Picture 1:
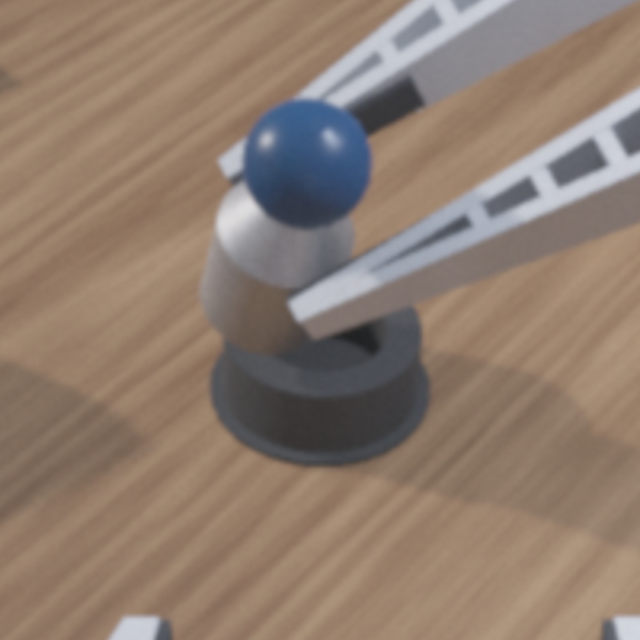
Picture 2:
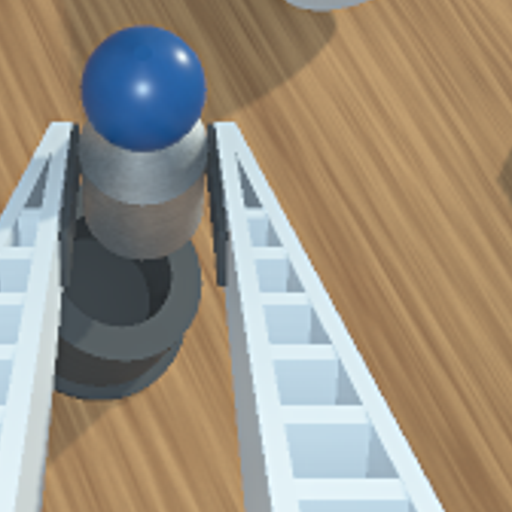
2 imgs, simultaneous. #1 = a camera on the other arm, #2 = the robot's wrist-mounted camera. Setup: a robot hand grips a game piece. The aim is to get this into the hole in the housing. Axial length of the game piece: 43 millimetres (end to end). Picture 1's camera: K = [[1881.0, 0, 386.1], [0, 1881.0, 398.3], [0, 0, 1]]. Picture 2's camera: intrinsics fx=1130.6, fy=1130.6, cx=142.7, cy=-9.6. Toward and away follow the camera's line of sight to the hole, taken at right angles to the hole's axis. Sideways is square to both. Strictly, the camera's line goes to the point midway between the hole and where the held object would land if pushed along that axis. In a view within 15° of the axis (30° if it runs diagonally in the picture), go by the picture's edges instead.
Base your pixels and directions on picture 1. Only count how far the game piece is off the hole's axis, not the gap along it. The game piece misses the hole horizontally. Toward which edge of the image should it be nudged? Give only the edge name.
right
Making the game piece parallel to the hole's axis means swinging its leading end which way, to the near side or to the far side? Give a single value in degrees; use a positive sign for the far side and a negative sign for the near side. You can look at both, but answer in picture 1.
-17.2
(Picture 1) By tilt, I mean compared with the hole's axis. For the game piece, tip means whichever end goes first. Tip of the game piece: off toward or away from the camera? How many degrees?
Away, 17.2°
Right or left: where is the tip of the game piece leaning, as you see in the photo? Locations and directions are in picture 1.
left
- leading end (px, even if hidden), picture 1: (264, 299)
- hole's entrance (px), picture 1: (322, 327)
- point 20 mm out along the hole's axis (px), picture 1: (326, 223)
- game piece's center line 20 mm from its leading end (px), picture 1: (288, 224)
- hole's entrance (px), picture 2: (114, 267)
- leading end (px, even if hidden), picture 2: (143, 205)
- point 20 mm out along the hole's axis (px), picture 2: (157, 211)
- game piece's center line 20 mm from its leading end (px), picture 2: (143, 142)
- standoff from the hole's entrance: 6.4 mm
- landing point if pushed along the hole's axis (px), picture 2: (130, 222)
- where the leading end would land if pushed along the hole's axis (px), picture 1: (264, 332)
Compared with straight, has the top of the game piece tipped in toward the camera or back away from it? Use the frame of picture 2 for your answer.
It has tipped 11.6 degrees in toward the camera.
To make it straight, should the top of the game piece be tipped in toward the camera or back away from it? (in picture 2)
It should be tipped 11.6 degrees back away from the camera.
